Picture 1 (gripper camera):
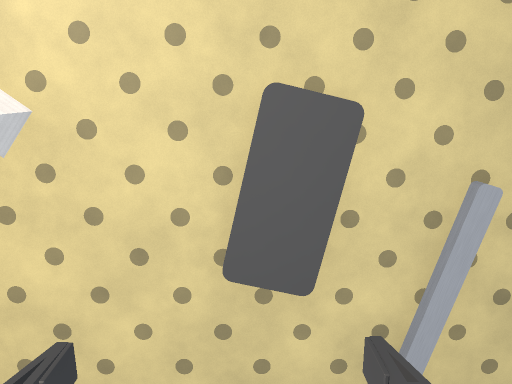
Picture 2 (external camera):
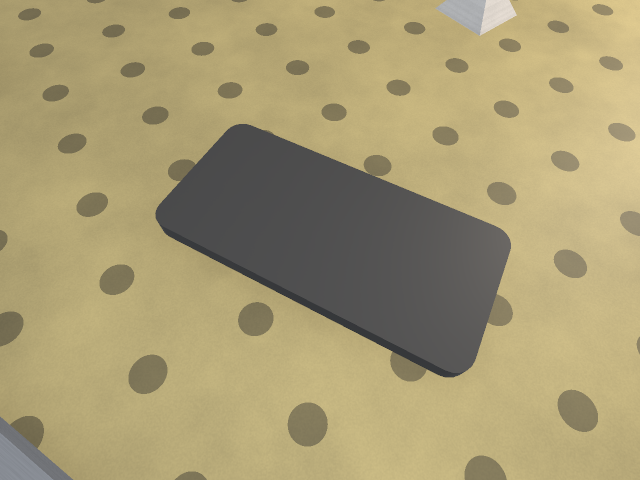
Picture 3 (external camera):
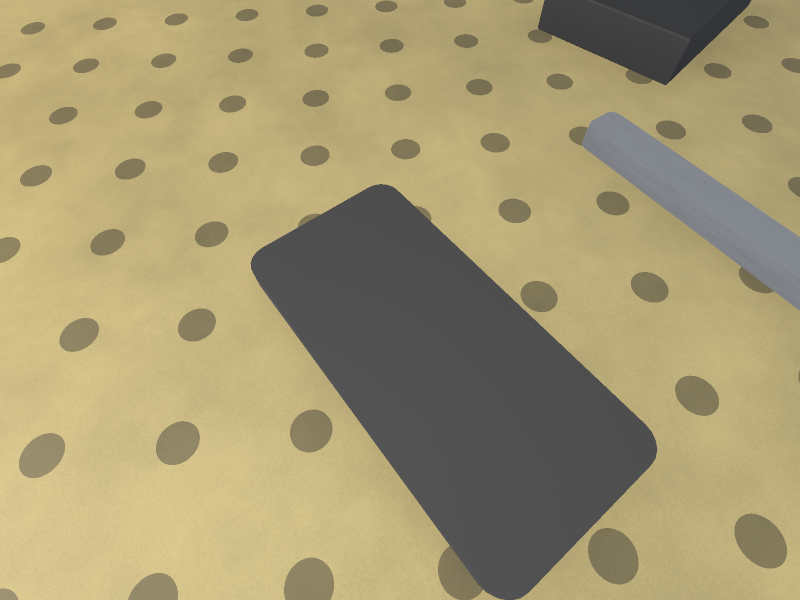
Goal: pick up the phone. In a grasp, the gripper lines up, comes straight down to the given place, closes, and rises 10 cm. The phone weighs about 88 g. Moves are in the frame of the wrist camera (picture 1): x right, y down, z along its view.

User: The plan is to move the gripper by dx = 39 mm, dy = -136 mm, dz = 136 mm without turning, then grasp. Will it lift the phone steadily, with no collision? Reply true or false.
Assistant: false
